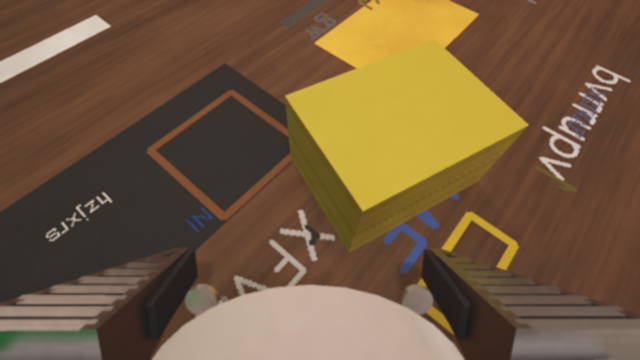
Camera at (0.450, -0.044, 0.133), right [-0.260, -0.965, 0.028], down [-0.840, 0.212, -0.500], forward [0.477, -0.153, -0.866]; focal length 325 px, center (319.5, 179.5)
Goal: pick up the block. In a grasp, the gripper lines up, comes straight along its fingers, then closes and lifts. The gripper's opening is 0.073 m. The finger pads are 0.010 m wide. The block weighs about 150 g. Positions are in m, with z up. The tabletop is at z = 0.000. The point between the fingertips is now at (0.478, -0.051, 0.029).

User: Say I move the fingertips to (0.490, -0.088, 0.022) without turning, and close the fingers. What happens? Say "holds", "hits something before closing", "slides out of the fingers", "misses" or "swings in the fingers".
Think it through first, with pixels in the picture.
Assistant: Open fingertips: (301, 211) and (493, 213)
Their height above the table: 0.022 m
Way in: clear.
The fingers overlap it by 0.017 m from their tips.
They meet a corner or a slope.
That's too steep for friction to hold.
Answer: slides out of the fingers
